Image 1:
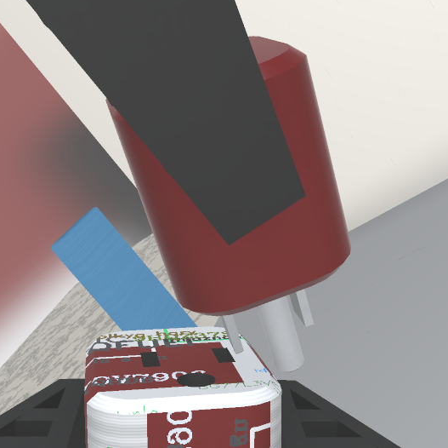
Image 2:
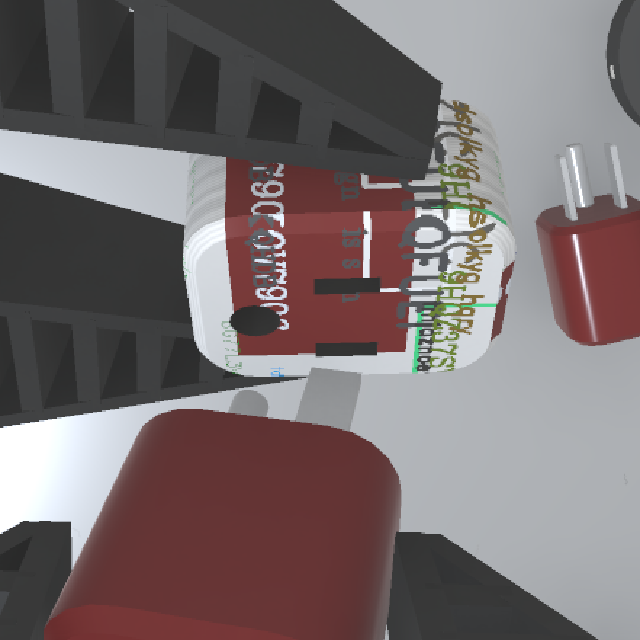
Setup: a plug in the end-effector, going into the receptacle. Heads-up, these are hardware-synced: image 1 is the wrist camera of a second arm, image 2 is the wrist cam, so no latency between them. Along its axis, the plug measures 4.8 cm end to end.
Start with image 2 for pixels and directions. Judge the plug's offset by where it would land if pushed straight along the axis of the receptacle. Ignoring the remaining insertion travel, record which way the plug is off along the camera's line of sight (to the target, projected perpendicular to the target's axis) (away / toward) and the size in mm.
Away, 14.6 mm

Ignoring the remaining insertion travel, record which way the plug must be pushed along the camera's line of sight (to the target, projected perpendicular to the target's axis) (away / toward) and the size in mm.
Toward, 14.6 mm
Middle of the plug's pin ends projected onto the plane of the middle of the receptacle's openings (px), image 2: (296, 387)
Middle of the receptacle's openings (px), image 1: (190, 367)
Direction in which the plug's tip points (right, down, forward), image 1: [0.29, 0.89, 0.36]
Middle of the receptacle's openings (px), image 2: (304, 319)
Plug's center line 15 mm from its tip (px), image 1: (255, 268)
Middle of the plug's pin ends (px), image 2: (296, 408)
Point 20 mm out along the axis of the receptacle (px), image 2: (307, 468)

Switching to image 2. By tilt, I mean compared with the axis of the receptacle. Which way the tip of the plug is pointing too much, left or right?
It points too much to the right.

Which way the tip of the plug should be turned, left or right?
It should be turned to the left.
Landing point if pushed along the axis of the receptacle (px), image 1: (278, 364)
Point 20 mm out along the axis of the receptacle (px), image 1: (189, 247)
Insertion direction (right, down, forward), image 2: [0.00, -0.77, 0.64]
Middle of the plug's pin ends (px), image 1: (279, 346)

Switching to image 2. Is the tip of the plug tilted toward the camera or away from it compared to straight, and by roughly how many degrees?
Away from the camera, 19°

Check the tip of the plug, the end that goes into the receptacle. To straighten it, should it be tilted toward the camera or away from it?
Toward the camera
